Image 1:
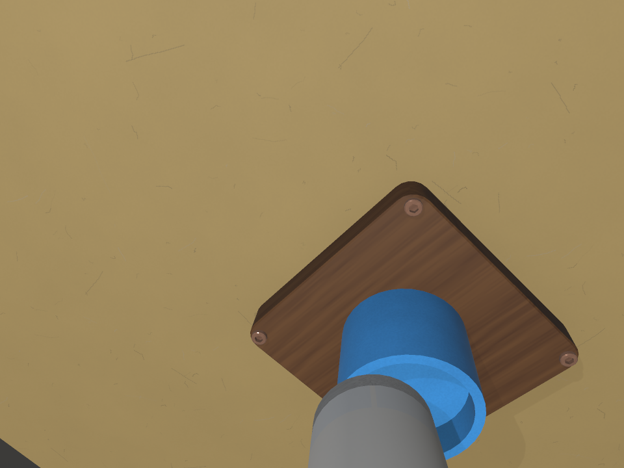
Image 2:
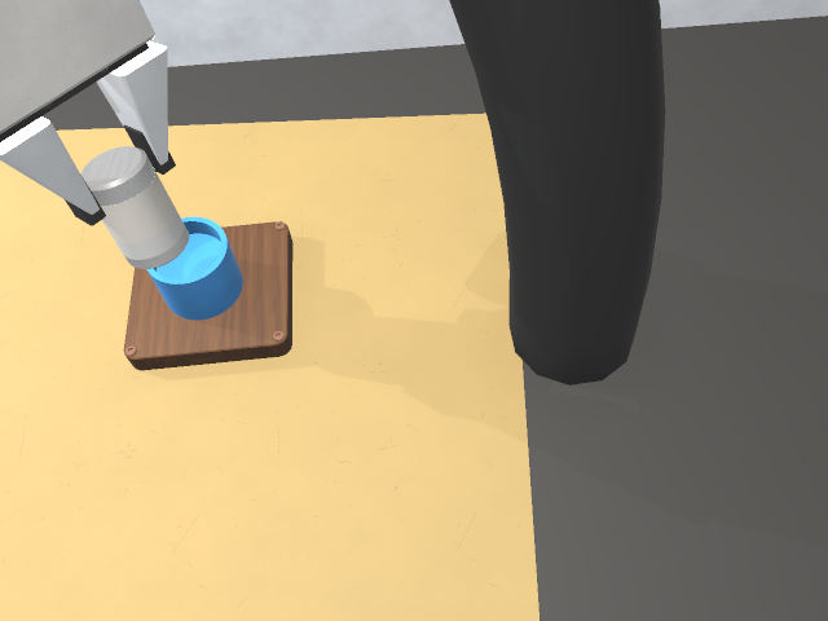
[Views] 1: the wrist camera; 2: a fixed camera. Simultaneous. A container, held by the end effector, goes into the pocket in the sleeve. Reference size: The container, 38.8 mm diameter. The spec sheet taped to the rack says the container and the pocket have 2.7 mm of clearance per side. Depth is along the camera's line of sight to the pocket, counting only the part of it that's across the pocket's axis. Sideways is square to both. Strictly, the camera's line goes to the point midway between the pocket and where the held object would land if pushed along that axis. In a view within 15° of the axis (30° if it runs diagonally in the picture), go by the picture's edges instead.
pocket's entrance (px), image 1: (409, 413)
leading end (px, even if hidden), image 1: (372, 426)
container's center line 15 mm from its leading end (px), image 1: (375, 455)
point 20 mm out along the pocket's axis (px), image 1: (412, 462)
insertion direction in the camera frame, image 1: [0.12, -0.44, 0.89]
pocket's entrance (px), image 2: (185, 249)
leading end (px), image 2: (159, 248)
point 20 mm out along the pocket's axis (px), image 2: (175, 229)
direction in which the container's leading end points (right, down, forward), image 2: [0.22, 0.69, 0.69]
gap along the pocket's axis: 10.6 mm
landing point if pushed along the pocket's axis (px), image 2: (165, 259)
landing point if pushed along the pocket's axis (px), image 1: (372, 402)
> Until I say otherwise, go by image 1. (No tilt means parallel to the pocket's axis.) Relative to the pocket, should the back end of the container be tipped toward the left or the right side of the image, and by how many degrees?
Toward the left side, 4 degrees
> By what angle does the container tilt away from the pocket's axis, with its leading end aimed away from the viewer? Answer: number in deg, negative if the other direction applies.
14
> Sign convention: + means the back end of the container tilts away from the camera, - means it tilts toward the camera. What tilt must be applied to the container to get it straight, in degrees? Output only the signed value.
+14
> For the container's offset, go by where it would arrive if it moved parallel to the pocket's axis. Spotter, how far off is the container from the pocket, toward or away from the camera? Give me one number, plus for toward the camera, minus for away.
+5.0 mm
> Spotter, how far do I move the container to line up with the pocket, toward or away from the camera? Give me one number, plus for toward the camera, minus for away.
-5.0 mm
